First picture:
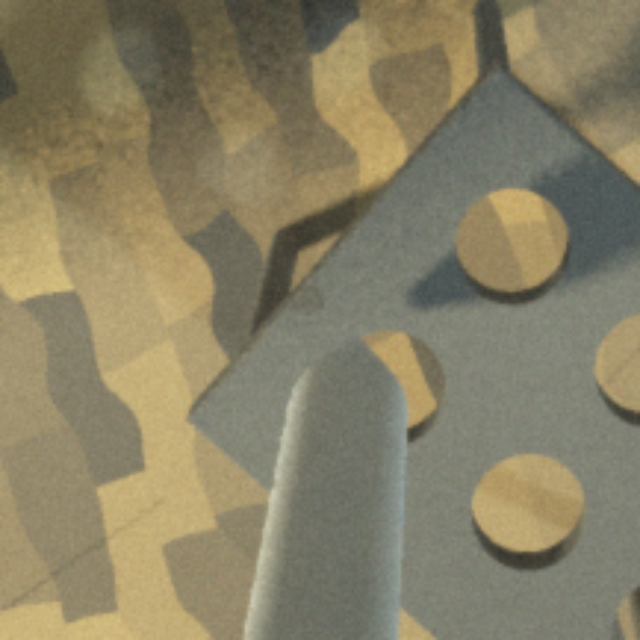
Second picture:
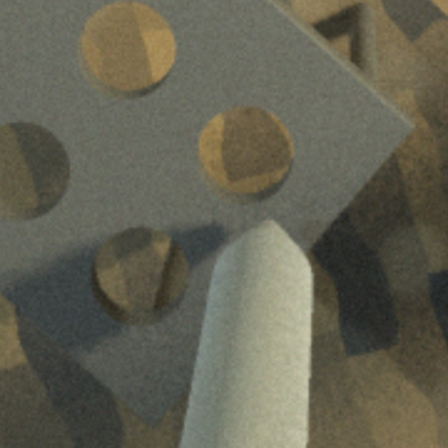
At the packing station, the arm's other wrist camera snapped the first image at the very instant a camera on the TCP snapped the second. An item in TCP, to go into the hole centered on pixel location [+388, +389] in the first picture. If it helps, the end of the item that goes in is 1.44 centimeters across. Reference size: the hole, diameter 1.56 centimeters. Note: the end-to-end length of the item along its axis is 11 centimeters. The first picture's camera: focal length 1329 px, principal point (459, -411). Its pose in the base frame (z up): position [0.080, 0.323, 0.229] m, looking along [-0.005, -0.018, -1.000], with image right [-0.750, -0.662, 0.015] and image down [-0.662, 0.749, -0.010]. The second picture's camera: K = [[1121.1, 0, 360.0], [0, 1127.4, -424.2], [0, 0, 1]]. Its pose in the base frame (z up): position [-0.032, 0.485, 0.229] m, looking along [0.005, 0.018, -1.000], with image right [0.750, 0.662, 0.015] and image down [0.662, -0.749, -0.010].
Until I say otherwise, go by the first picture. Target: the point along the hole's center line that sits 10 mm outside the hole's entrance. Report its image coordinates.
(385, 435)
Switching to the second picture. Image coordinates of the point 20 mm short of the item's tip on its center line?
(258, 315)
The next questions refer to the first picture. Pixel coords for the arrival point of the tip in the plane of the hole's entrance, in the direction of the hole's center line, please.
(358, 326)
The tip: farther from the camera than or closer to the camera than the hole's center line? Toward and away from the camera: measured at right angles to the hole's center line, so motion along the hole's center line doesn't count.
Closer
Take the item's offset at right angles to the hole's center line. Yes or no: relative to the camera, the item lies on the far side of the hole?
No
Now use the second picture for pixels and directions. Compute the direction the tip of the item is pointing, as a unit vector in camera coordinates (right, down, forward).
[-0.02, 0.01, 1.00]
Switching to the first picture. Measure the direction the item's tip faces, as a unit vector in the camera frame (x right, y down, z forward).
[-0.01, 0.01, 1.00]
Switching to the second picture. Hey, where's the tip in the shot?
(267, 231)
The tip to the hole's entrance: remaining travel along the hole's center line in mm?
6 mm
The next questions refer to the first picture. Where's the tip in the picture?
(355, 352)
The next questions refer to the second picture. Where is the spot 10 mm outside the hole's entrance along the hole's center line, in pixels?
(239, 189)
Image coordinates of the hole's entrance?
(244, 155)
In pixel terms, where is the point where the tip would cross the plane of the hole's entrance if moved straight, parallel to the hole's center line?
(270, 208)
